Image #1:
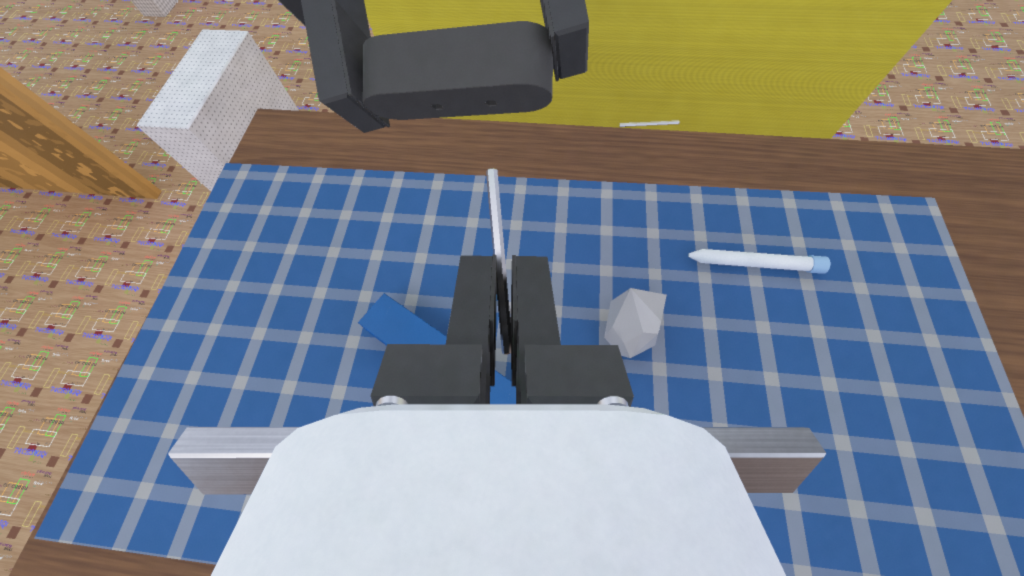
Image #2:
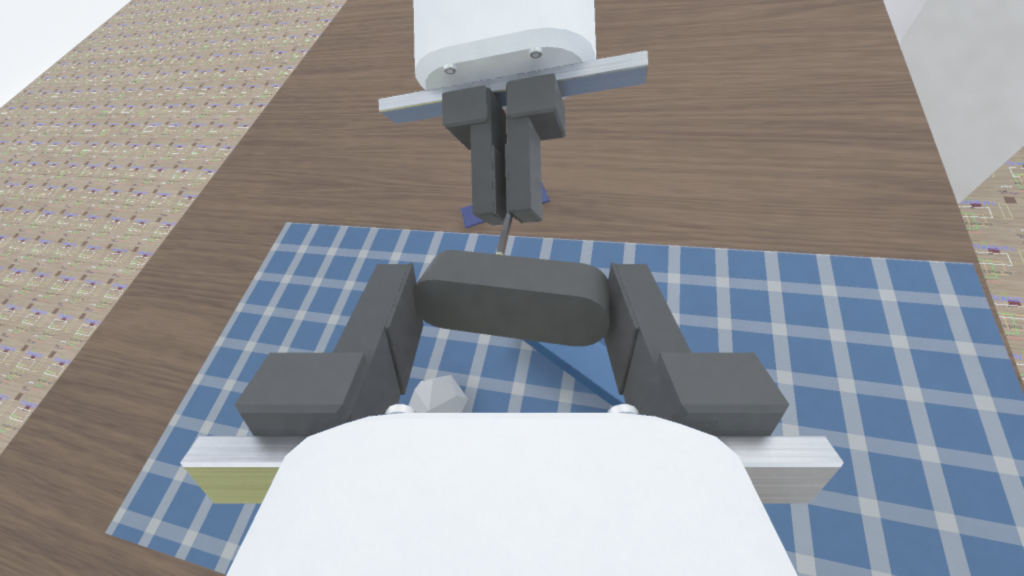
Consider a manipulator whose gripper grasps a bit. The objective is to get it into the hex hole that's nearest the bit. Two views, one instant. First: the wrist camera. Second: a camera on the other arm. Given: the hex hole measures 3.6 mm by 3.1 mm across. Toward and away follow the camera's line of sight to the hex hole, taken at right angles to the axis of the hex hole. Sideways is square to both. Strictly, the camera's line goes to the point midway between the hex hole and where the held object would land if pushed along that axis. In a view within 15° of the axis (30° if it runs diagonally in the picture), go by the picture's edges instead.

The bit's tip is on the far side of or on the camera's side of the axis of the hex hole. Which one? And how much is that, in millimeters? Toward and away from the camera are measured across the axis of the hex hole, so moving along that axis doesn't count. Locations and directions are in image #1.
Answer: 2 mm to the far side
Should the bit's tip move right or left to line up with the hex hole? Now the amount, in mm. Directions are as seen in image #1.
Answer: 0 mm
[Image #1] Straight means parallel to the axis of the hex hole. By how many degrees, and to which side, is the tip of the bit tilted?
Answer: 5.4° to the left
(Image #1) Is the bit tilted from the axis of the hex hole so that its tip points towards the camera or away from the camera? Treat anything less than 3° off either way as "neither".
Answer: neither
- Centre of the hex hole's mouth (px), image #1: (491, 103)
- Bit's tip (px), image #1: (491, 169)
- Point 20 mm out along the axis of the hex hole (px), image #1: (491, 174)
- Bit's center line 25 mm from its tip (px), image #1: (499, 256)
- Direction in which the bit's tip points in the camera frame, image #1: [-0.09, -1.00, 0.01]
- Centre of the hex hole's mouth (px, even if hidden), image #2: (484, 280)
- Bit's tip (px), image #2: (499, 256)
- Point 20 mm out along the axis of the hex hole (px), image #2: (499, 247)
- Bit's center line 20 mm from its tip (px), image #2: (505, 229)
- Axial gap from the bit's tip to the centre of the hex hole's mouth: 18 mm
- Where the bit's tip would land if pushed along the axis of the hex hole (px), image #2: (486, 286)
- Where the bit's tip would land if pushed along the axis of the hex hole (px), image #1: (491, 106)
